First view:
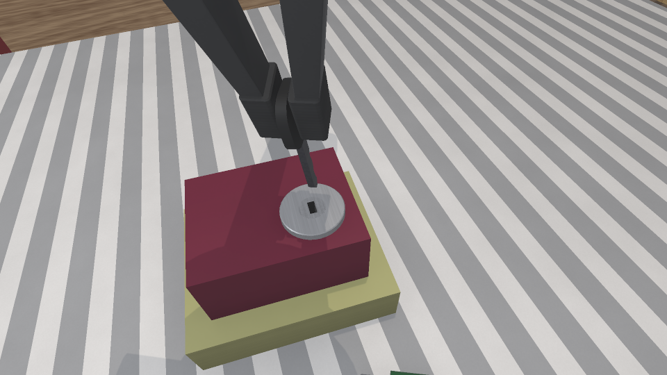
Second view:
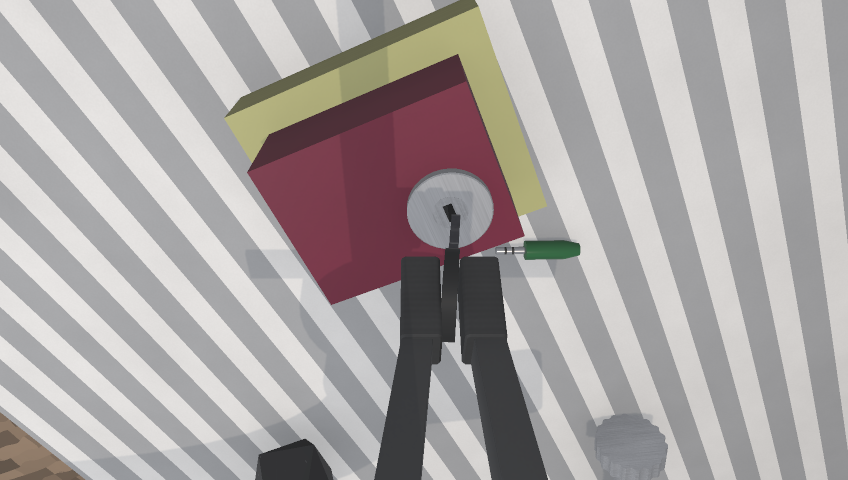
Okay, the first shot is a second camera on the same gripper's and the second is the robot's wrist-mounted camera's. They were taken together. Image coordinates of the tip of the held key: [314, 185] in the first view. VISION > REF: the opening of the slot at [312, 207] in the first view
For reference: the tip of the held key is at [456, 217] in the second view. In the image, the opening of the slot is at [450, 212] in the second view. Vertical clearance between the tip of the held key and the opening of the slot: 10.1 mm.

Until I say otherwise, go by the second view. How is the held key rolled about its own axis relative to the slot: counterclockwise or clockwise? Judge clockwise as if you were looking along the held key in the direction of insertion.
Clockwise

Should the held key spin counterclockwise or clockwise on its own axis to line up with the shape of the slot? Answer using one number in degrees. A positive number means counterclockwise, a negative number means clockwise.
23

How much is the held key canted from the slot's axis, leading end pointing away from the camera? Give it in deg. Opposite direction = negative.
-1

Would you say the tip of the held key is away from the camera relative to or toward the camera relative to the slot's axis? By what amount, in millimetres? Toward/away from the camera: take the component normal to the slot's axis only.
Toward, 3.8 mm

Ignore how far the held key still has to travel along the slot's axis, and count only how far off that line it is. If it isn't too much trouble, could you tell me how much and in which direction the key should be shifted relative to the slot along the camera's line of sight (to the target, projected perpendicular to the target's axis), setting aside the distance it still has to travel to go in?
3.8 mm away from the camera

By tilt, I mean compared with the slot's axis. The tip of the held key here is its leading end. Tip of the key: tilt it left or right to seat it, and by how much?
Left by 6°

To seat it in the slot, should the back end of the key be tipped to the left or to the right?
right

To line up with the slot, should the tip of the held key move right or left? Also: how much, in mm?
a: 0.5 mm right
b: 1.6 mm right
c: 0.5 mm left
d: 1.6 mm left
d

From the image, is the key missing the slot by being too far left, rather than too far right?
No
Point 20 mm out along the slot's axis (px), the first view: [307, 176]
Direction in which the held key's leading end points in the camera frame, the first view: [0.15, 0.63, 0.76]
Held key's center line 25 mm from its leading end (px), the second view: [452, 262]
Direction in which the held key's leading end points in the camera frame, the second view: [0.08, -0.55, 0.83]
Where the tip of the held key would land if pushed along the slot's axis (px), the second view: [453, 202]
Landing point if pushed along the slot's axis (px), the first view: [315, 200]

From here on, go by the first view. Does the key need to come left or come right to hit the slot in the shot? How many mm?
Left, 2.0 mm

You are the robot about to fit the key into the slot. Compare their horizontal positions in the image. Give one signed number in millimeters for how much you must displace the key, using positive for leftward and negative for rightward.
+2.0 mm
